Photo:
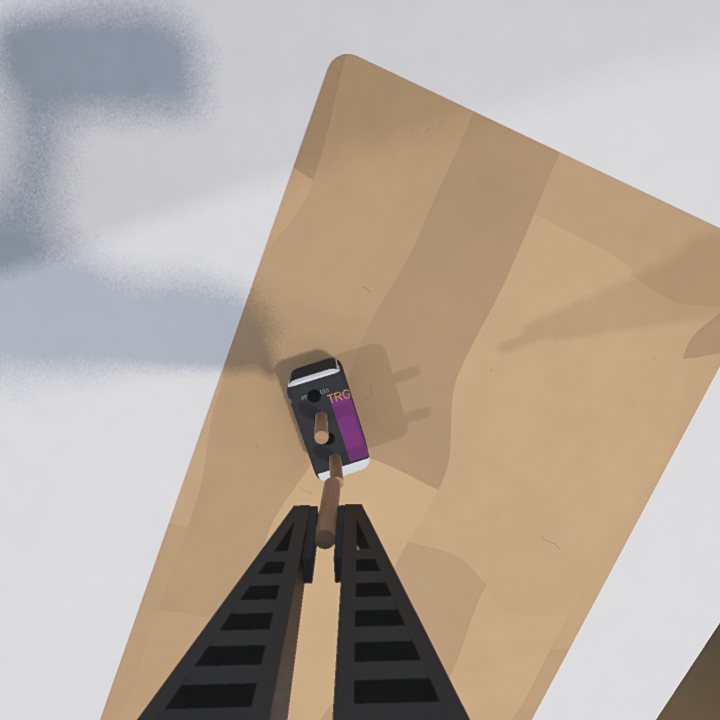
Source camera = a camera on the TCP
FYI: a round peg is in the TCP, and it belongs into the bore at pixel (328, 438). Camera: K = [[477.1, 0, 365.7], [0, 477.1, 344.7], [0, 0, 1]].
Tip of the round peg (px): (332, 485)
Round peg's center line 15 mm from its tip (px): (328, 510)
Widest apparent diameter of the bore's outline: 14 px
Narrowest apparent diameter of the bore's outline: 13 px
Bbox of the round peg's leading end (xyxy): [323, 477, 340, 492]
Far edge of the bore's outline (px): (328, 445)
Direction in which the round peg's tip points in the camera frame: [-0.01, -0.16, 0.99]
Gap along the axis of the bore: 53.0 mm
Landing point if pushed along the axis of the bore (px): (328, 421)
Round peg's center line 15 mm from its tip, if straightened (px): (333, 512)

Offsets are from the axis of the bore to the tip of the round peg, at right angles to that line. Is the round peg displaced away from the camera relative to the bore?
No

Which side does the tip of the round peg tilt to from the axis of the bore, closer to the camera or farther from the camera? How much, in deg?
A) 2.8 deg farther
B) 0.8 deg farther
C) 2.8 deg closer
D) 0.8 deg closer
A

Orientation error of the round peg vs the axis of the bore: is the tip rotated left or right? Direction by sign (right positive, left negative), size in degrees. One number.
5.0

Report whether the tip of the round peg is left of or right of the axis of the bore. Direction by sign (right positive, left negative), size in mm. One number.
0.6
